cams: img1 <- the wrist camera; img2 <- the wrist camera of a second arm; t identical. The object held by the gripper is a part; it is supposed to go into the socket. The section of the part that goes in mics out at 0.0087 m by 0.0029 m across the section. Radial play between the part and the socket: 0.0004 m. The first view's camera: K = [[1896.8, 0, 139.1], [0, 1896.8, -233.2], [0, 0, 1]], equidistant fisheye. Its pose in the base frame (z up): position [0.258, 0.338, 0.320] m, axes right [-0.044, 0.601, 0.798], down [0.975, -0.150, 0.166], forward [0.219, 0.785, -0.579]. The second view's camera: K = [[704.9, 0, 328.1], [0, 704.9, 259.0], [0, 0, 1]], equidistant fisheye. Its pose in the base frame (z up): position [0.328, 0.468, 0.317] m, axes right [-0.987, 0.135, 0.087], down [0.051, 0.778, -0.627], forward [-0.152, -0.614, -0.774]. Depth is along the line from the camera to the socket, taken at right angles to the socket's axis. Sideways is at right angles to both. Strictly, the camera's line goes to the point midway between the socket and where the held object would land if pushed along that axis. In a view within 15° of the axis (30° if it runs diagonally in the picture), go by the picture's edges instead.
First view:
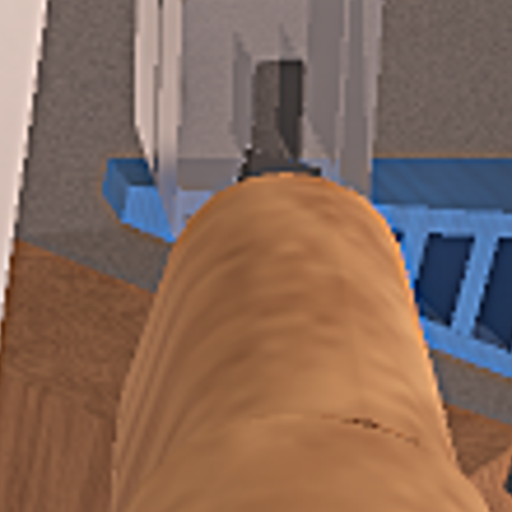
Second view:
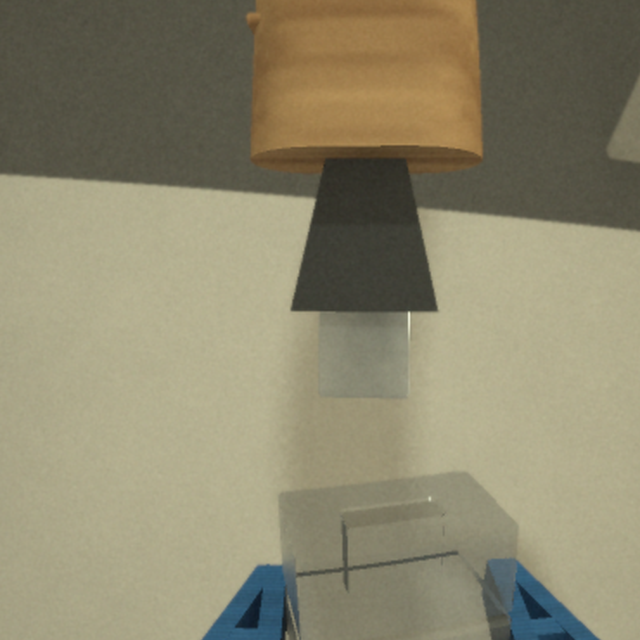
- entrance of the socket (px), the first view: (277, 121)
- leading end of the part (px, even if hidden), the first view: (247, 207)
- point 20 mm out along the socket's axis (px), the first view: (340, 244)
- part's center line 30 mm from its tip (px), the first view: (263, 412)
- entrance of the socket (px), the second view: (392, 512)
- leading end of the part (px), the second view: (364, 396)
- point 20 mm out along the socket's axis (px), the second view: (389, 307)
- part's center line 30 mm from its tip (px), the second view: (366, 90)
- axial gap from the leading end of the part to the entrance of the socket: 11 mm
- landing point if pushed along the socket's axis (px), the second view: (366, 496)
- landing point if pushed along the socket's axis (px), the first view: (220, 143)
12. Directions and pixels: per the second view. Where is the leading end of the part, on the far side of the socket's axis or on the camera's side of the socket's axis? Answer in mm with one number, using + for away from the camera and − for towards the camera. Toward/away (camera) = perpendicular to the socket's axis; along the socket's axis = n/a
4
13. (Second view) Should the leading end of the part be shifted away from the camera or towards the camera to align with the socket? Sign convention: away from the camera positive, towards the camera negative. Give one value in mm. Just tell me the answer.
-4
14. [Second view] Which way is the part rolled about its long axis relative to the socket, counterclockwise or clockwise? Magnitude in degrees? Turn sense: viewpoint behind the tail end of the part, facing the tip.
clockwise, 16°
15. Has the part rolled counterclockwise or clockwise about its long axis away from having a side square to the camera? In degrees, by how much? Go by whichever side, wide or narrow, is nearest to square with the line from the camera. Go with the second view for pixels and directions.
clockwise, 3°
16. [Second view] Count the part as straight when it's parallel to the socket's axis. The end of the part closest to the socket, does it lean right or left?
It leans left.
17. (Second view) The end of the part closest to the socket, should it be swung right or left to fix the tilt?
It should be swung right.
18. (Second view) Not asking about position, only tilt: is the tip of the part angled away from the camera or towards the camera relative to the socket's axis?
towards
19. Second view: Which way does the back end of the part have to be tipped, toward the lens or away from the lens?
Toward the lens
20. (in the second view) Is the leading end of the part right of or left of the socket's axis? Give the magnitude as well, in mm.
left, 3 mm
